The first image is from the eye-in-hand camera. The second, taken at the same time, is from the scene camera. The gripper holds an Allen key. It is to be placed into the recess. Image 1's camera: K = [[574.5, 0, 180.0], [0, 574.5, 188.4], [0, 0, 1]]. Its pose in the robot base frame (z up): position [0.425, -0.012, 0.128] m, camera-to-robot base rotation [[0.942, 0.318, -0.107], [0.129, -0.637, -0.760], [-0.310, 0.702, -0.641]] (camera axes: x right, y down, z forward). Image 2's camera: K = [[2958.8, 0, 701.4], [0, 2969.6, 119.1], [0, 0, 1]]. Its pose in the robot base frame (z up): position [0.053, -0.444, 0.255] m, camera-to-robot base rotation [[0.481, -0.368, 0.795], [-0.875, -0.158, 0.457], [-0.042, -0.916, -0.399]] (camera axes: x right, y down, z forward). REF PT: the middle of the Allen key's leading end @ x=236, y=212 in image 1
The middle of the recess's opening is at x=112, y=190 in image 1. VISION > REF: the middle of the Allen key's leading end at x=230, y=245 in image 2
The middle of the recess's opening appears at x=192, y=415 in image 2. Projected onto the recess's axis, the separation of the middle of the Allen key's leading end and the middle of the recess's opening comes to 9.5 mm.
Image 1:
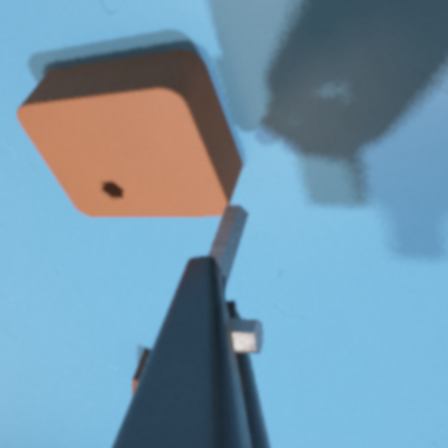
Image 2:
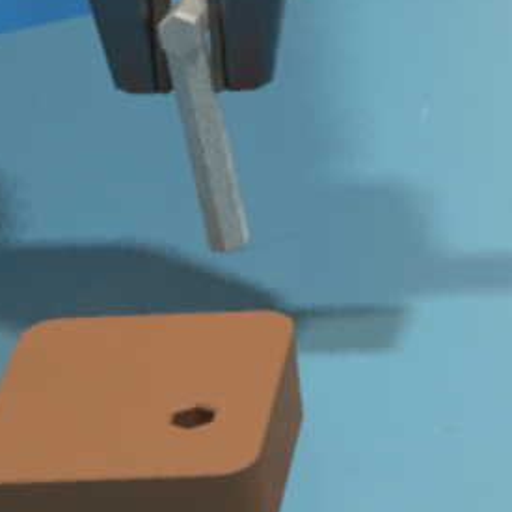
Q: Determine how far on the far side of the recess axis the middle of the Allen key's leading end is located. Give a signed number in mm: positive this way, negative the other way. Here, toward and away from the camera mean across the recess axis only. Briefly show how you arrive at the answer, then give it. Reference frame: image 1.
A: Image 1: leading end at x=236, y=212, recess at x=112, y=190
Image 2: leading end at x=230, y=245, recess at x=192, y=415
Let g be the gap along the axis, d the offset away from image 1's camera, and s the offset to the right in image 1
s ≈ 35.8 mm
In image 1 it looks -10.7 mm out along the axis: 0.8 g + 0.59 d - 0.07 s = -10.7
In image 2 it looks 28.9 mm out along the axis: 0.88 g - 0.36 d + 0.3 s = 28.9
Solving: g = 9.6 mm, d = -26.9 mm
Answer: -26.9
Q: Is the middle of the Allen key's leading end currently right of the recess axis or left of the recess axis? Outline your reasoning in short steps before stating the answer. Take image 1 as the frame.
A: Leading end at x=236, y=212, recess at x=112, y=190
Gap along the axis ≈ 9.5 mm
Pushed straight in, it lands at x=244, y=188
Its miss has a component of 119.3 px right
Scale that way ≈ 3.33 px/mm
Offset = 119.3 / 3.33 = 35.8 mm
Answer: right
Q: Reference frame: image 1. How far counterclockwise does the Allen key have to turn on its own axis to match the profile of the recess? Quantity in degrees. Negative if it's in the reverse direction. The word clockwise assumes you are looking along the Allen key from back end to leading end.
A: 2
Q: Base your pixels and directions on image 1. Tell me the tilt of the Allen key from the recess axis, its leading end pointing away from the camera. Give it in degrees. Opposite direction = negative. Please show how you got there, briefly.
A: Leading end at x=236, y=212
10 mm back along its center line: x=227, y=237
If it were straight, that would be at x=226, y=240
The difference has a component of 2.9 px toward the camera
At about 2.35 px/mm, that's 2.9 / 2.35 = 1.2 mm
Its back end leans asin(1.2 / 10) = 7° that way, so its leading end points away from the camera
Answer: 7
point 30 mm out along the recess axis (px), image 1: x=71, y=264
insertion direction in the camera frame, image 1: [0.31, -0.70, 0.64]
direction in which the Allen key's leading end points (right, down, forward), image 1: [0.29, -0.62, 0.73]
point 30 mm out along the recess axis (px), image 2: x=171, y=252
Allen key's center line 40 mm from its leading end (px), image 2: x=183, y=33
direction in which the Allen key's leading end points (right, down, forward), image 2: [0.15, 0.93, 0.33]
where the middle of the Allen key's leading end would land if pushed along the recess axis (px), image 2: x=235, y=293
